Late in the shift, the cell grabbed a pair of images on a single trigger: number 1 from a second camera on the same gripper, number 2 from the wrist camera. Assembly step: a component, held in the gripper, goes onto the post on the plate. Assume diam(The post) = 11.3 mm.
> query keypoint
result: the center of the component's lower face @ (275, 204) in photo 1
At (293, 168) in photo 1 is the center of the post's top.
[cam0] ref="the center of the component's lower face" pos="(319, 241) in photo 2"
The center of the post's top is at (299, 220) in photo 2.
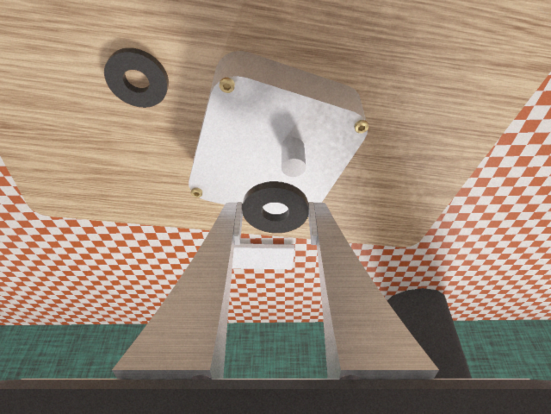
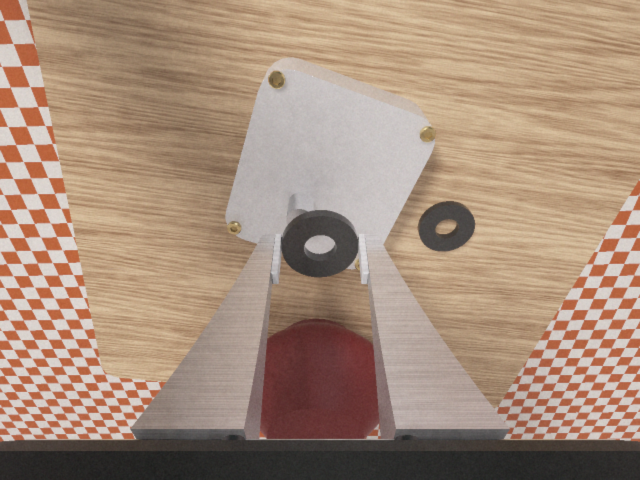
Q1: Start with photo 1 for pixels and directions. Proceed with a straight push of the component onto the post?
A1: No. Swing the component's rear end 2° right and 3° away from the camera, pivoting on its leading end. Move the component 8.3 mm right and 2.7 mm towards the camera. Then push it straight on.
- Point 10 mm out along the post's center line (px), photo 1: (294, 183)
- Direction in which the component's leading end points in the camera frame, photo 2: [-0.04, -0.59, 0.80]
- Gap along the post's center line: 19.5 mm
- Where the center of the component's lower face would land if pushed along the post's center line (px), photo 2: (319, 214)
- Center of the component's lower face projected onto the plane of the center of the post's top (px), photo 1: (275, 172)

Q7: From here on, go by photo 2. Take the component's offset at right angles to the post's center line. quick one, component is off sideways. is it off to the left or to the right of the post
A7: to the right

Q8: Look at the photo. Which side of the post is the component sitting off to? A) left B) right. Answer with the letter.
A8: B
